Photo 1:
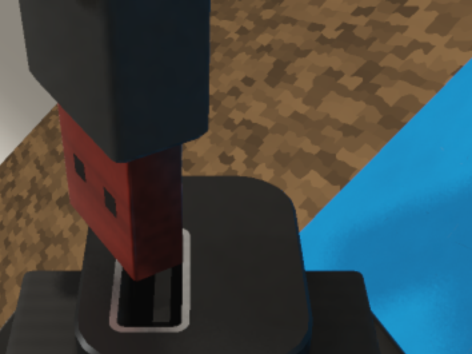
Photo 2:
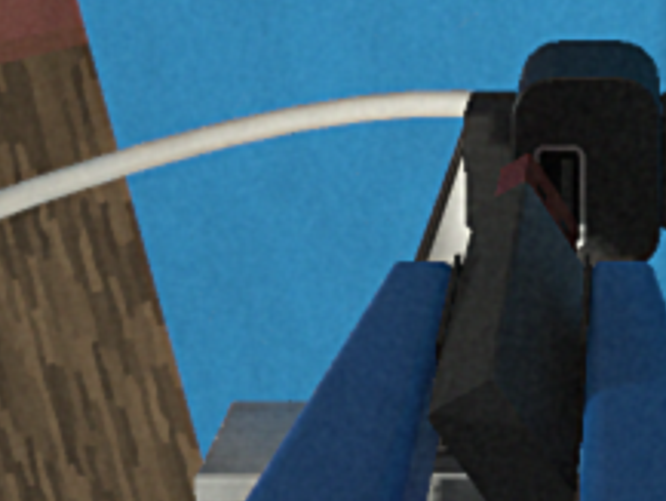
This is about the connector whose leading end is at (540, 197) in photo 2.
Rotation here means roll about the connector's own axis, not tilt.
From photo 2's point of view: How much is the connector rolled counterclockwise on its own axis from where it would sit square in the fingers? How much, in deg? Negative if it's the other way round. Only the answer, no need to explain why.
31.2
